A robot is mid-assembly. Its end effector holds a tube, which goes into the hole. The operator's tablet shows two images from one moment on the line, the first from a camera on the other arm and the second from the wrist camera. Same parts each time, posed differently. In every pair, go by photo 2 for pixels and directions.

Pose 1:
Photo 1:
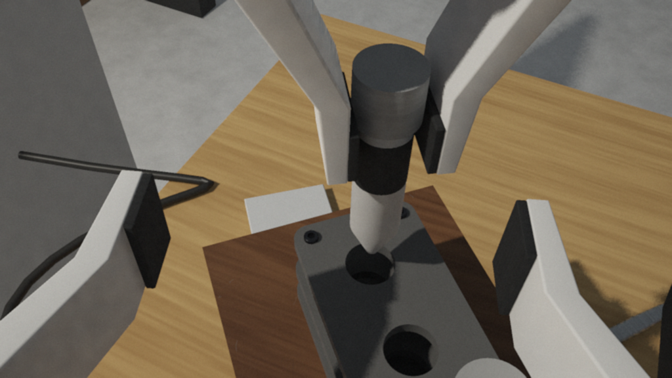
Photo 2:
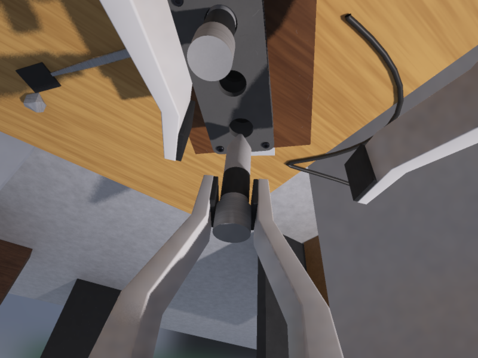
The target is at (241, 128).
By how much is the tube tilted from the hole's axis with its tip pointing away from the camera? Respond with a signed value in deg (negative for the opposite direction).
0
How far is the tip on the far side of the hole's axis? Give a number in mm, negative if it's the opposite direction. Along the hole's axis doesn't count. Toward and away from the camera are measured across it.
0.0
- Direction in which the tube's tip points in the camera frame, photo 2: [0.07, -0.74, 0.67]

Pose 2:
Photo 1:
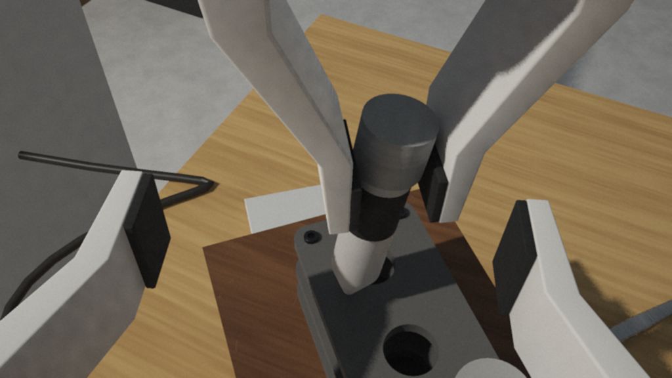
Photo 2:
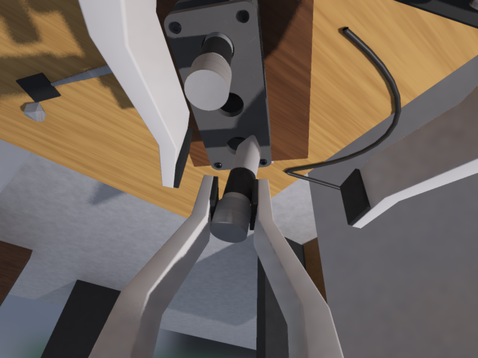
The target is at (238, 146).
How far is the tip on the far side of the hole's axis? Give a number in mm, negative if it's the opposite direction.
-9.2
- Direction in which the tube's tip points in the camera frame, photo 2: [0.20, -0.73, 0.66]

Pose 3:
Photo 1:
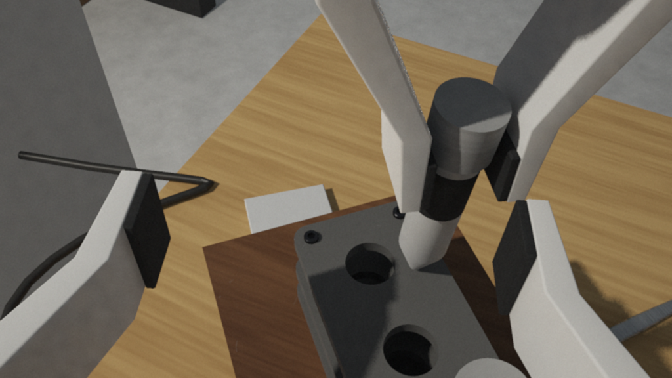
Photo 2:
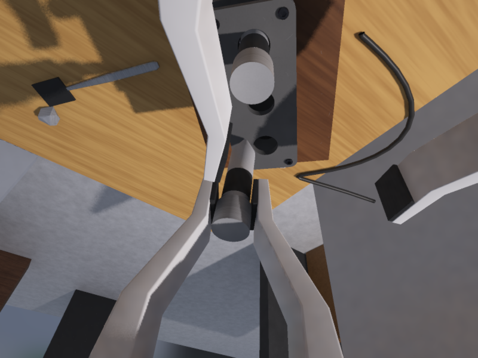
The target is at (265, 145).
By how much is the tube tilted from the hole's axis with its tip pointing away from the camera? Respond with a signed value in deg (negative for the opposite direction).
3
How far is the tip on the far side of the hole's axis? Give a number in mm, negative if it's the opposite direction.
-4.8
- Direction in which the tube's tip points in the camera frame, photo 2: [0.12, -0.67, 0.73]

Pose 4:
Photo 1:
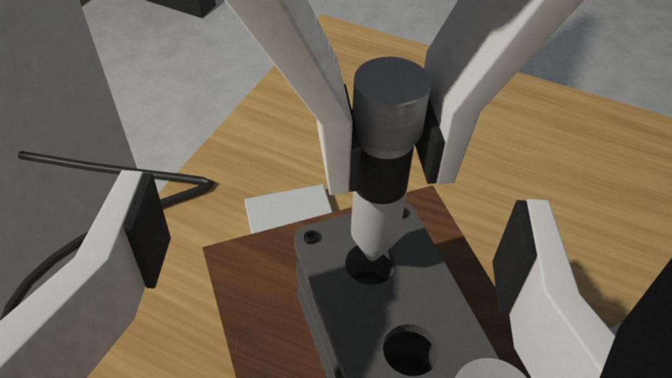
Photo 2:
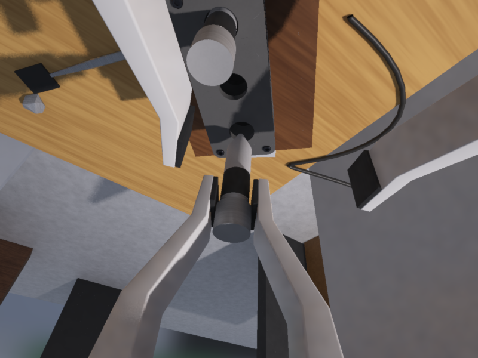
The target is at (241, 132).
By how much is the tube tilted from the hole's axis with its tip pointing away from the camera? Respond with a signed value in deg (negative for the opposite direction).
0
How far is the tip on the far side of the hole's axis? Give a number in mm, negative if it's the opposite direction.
0.1
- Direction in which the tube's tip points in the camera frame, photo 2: [0.07, -0.74, 0.66]

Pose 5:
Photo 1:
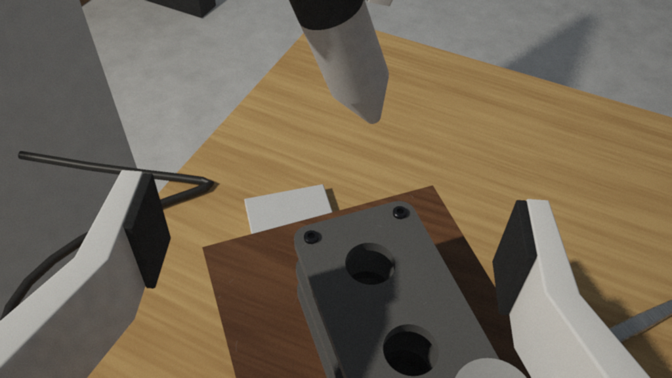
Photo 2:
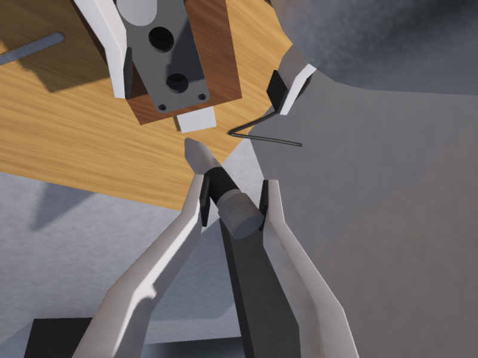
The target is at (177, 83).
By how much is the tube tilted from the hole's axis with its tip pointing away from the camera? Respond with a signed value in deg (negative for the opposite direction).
0
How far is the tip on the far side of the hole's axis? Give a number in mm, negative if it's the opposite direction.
5.2
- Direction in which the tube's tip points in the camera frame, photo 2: [-0.51, -0.66, 0.54]
